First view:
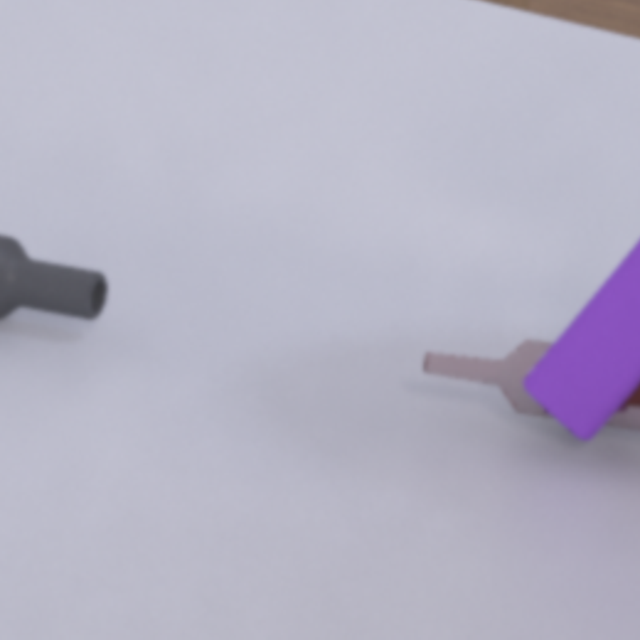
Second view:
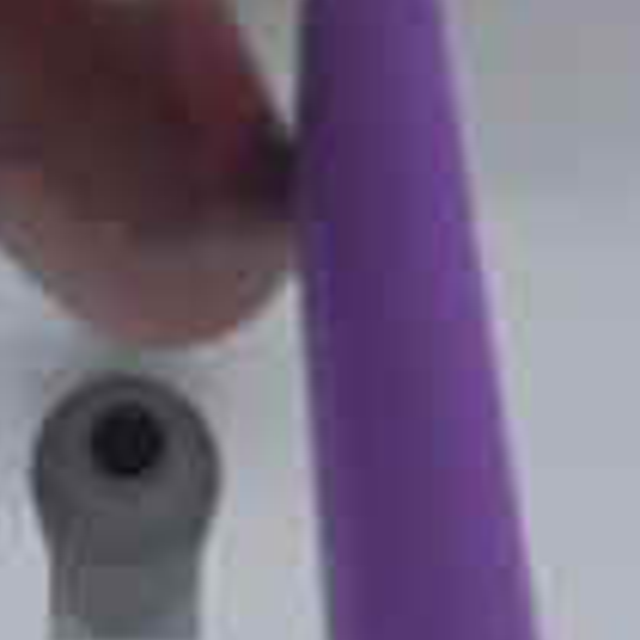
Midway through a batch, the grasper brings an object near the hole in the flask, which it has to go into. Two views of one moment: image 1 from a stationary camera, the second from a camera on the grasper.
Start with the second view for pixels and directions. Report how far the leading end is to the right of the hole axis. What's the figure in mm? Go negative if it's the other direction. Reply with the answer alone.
4

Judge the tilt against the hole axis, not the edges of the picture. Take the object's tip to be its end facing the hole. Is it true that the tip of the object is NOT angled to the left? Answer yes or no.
yes

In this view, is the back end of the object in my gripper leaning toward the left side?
Yes
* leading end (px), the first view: (425, 362)
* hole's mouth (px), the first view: (98, 296)
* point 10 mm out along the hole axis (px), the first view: (160, 308)
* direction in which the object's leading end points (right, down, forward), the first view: [-0.98, -0.12, 0.15]
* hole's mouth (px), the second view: (125, 440)
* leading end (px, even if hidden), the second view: (220, 278)
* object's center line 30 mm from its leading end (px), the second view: (73, 80)
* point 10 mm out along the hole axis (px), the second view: (126, 416)
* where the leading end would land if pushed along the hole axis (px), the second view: (187, 448)
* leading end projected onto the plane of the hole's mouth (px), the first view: (86, 298)
